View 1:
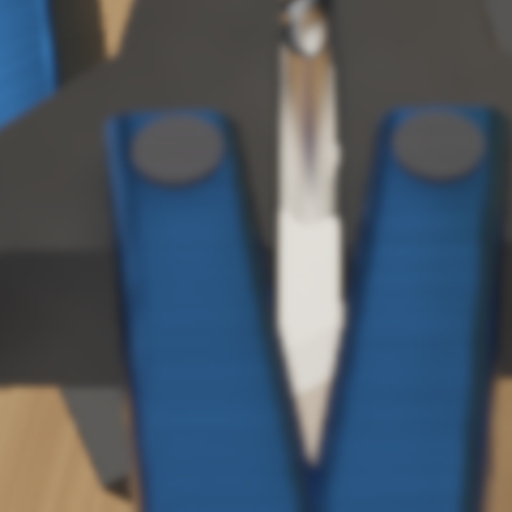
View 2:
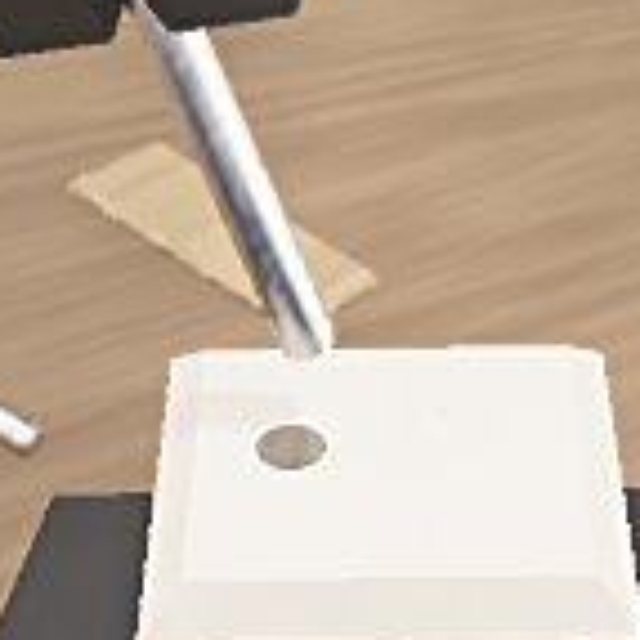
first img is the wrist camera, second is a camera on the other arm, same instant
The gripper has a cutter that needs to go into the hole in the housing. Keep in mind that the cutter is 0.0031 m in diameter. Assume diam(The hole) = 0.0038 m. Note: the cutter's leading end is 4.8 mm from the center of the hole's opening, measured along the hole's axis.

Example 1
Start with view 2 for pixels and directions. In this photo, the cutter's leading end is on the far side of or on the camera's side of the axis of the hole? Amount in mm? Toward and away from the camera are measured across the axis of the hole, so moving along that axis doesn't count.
Far side, 2.3 mm
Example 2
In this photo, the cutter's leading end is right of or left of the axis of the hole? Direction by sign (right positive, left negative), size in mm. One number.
1.2
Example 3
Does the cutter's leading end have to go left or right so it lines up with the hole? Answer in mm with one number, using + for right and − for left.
-1.2
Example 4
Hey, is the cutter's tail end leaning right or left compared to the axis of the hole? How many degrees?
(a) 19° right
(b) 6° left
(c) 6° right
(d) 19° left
d
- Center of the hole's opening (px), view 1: [333, 190]
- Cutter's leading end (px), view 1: [309, 205]
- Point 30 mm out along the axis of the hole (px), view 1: [183, 22]
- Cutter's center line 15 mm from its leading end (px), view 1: [307, 97]
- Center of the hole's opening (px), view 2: [291, 447]
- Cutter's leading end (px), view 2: [311, 345]
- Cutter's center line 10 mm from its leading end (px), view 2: [243, 194]
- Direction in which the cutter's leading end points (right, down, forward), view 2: [0.33, 0.85, 0.42]
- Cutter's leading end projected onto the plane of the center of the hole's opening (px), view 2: [313, 418]
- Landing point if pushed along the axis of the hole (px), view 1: [330, 228]
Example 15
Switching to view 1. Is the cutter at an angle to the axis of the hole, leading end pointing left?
Yes
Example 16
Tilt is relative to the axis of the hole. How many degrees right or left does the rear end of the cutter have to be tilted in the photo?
18° left.
